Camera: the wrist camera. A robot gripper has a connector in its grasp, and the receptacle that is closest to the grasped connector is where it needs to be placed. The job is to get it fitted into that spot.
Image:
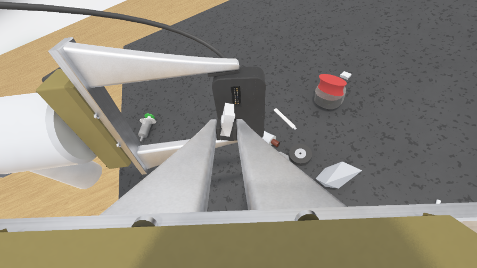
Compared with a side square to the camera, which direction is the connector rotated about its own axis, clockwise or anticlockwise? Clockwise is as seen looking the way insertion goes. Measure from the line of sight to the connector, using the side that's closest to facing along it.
Clockwise

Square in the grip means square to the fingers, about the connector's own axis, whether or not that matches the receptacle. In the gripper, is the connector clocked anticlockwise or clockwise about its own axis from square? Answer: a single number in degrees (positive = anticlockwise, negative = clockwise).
-11

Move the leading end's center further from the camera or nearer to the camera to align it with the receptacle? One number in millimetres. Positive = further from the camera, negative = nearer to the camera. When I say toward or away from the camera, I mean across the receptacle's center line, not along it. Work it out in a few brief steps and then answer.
Leading end at (227, 113), receptacle at (236, 97)
Gap along the axis ≈ 10.8 mm
Pushed straight in, it lands at (228, 104)
Its miss has a component of 7.9 px further from the camera
Scale that way ≈ 1.01 px/mm
Offset = 7.9 / 1.01 = 7.8 mm
Final answer: -7.8

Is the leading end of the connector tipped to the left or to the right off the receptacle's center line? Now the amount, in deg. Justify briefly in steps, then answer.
Leading end at (227, 113)
10 mm back along its center line: (227, 121)
If it were straight, that would be at (226, 121)
The difference has a component of 1.0 px to the right
At about 1.36 px/mm, that's 1.0 / 1.36 = 0.7 mm
Its tail end leans asin(0.7 / 10) = 4° that way, so its leading end points to the left
Final answer: 4° left

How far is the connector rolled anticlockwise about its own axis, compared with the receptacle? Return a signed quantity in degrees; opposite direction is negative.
-16

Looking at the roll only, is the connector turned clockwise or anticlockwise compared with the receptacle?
Clockwise
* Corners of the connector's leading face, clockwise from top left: (225, 102), (233, 103), (229, 122), (221, 121)
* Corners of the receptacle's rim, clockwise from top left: (230, 86), (240, 86), (241, 107), (232, 107)
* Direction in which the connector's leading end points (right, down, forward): [-0.05, -0.71, 0.71]
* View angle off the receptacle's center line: 36°
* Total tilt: 5°
